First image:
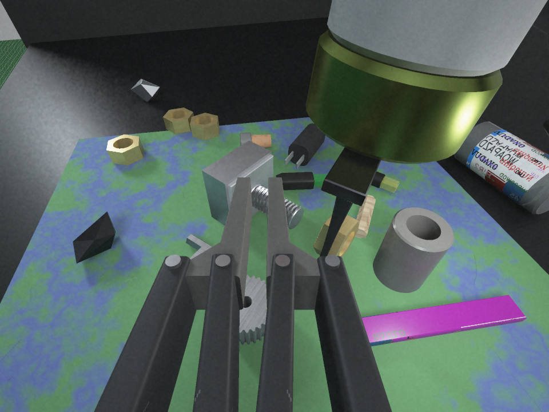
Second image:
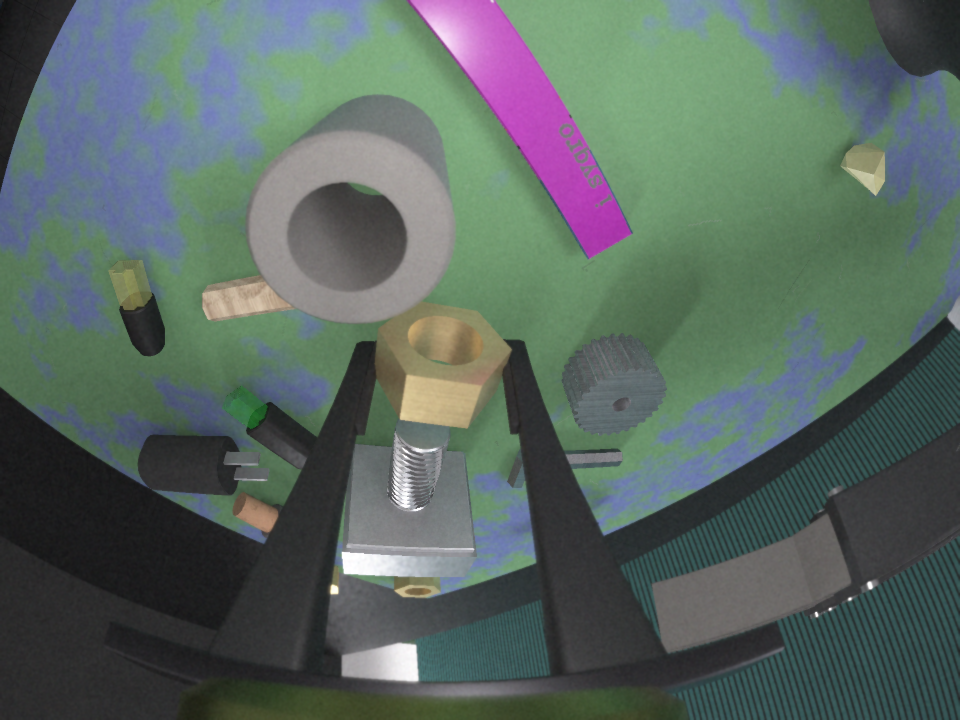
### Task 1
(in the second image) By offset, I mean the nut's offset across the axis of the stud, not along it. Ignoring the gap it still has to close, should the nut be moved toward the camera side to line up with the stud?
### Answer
No
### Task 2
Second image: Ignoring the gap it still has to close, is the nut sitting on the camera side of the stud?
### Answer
Yes
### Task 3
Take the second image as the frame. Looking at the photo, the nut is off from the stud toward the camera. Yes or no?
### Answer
Yes
